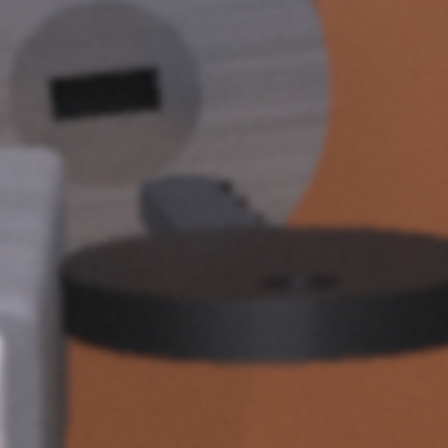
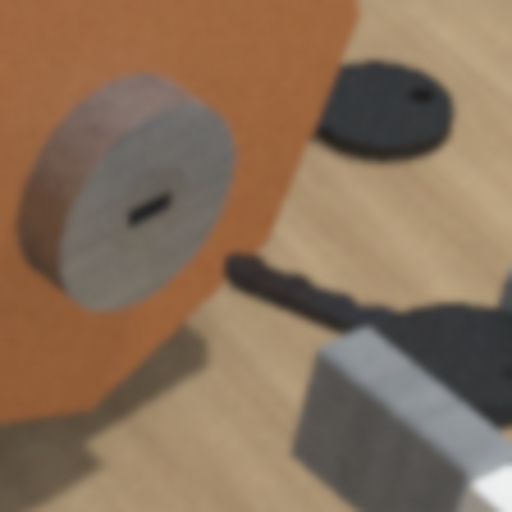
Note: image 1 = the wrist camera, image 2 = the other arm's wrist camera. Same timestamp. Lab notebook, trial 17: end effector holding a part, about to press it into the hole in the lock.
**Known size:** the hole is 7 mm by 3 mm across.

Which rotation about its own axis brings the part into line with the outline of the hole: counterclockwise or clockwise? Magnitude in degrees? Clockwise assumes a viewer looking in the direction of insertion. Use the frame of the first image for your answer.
Counterclockwise, 6°
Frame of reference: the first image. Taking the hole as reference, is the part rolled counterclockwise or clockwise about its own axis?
Clockwise
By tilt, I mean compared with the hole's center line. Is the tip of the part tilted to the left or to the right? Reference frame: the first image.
The tip is tilted to the left.
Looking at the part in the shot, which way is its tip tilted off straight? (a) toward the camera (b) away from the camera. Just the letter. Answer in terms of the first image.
b
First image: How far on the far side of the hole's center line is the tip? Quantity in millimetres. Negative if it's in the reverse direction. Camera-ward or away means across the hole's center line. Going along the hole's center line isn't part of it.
3.7
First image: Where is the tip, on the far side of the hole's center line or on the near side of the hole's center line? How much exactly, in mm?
Far side, 3.7 mm
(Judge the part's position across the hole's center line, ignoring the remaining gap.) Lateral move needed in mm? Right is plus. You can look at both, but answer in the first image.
-4.8 mm
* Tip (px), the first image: (183, 193)
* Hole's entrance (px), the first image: (105, 94)
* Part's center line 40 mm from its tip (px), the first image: (294, 308)
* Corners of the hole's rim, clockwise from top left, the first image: (47, 77), (157, 65), (162, 110), (53, 122)
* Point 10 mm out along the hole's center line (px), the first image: (103, 135)
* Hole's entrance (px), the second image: (149, 209)
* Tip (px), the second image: (228, 262)
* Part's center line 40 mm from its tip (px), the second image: (506, 381)
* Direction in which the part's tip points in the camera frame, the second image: [-0.75, -0.38, 0.54]
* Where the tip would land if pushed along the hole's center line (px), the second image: (173, 223)
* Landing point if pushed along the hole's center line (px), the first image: (181, 150)
